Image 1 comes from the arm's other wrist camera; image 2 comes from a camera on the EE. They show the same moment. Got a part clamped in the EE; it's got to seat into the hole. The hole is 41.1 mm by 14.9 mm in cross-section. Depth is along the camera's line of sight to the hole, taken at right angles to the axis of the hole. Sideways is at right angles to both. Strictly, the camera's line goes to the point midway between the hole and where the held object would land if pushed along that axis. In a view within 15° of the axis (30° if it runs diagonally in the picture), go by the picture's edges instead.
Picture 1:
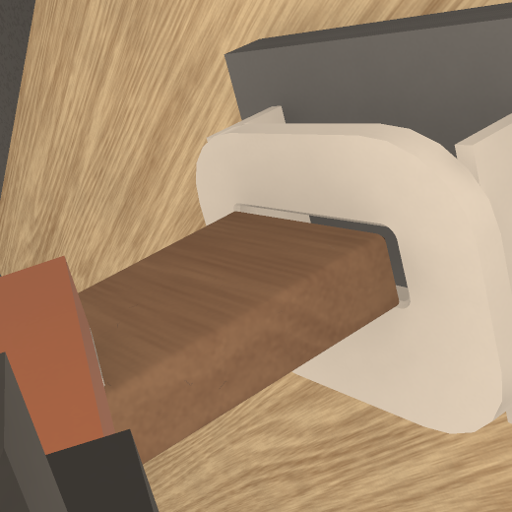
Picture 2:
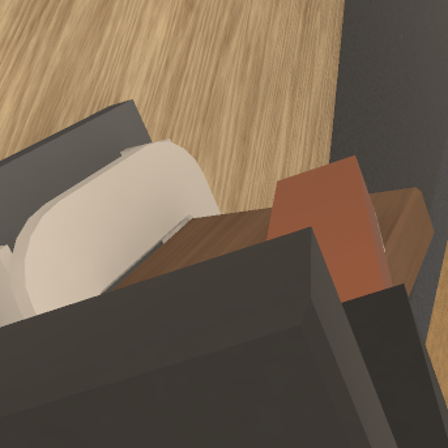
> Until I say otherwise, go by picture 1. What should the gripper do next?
It's lined up and straight, so guide it straight in.
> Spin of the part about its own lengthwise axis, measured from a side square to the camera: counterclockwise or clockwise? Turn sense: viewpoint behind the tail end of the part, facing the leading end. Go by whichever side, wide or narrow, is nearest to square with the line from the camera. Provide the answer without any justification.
clockwise
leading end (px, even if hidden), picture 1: (311, 251)
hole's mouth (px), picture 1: (311, 250)
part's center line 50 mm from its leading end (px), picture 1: (106, 367)
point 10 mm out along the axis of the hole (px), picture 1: (273, 271)
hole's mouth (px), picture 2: (160, 274)
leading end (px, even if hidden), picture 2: (161, 274)
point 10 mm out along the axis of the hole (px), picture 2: (186, 272)
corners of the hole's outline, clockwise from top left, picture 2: (99, 297), (191, 215), (209, 255), (124, 344)
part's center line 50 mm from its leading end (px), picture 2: (308, 262)
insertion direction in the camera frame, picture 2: [-0.86, 0.18, 0.48]
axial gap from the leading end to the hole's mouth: 0.1 mm
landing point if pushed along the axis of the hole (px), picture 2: (160, 274)
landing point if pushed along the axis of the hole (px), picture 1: (311, 251)
